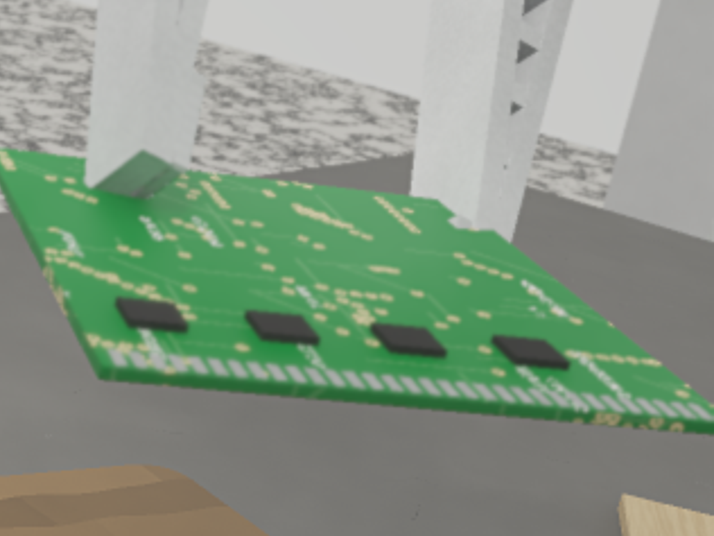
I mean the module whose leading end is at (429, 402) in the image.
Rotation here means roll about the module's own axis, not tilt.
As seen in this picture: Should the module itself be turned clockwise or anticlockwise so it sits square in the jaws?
Clockwise
